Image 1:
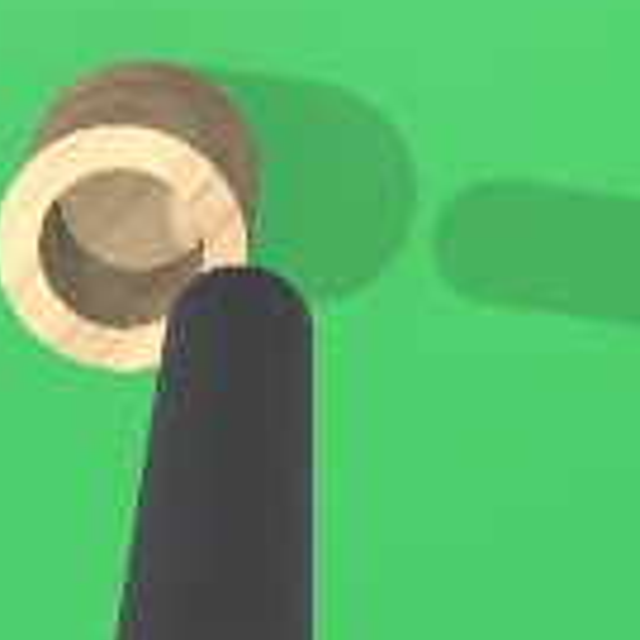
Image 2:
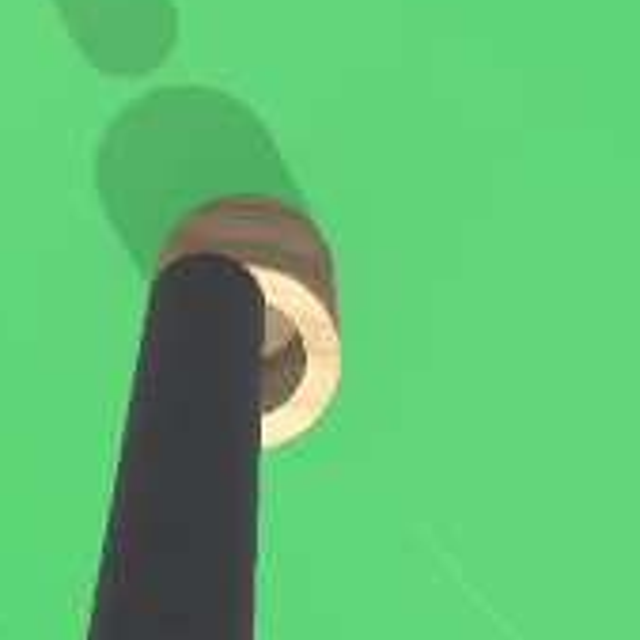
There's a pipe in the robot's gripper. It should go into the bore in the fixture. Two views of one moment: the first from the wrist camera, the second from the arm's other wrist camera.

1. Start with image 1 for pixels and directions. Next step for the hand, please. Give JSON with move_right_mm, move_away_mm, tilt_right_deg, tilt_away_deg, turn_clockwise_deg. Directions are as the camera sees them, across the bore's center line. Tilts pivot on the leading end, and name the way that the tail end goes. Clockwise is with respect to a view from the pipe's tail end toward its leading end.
{"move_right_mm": -7.6, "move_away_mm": -0.7, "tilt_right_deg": -1, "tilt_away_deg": 0, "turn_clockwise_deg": 0}
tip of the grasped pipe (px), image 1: (239, 335)
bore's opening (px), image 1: (121, 249)
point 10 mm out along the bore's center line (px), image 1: (106, 300)
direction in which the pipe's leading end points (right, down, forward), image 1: [0.01, -0.25, 0.97]
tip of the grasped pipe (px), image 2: (206, 308)
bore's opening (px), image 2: (241, 358)
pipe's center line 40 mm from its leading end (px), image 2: (179, 557)
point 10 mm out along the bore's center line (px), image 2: (238, 411)
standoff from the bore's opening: 8.9 mm
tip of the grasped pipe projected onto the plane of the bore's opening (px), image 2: (210, 266)
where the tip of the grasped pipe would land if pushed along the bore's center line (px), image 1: (246, 288)

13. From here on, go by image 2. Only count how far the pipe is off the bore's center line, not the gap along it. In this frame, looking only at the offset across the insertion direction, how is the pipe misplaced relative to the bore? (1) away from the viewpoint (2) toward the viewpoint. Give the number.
2

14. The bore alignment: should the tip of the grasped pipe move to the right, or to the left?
right

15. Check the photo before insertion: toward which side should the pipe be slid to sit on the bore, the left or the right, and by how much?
The right, 2.7 mm
